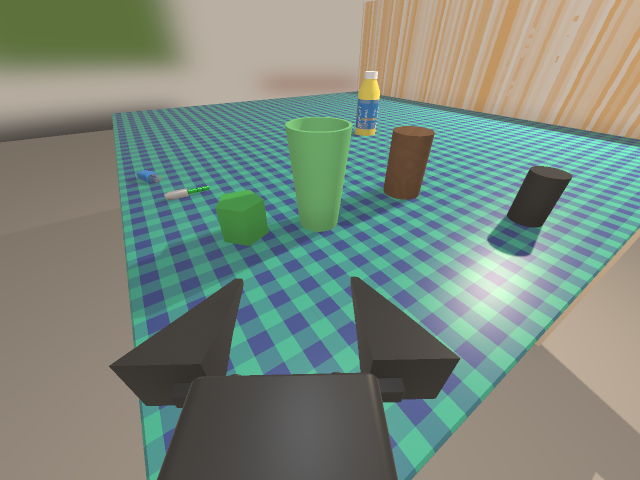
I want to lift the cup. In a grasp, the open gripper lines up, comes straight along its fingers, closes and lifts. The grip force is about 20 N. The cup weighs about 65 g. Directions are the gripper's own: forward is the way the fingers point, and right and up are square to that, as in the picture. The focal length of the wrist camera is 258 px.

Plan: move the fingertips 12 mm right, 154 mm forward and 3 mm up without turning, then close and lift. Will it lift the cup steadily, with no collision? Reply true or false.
false

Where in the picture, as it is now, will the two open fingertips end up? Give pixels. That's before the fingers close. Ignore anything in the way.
[285, 172] and [344, 171]
